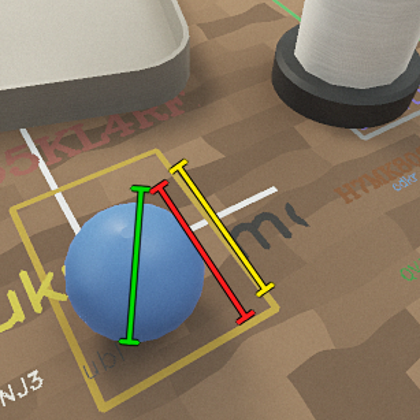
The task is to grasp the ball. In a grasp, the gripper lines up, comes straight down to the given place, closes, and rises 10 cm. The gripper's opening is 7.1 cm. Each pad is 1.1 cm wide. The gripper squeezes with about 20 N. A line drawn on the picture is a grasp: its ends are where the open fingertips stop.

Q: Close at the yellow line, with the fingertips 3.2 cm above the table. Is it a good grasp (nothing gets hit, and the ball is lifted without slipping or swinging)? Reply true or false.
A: false
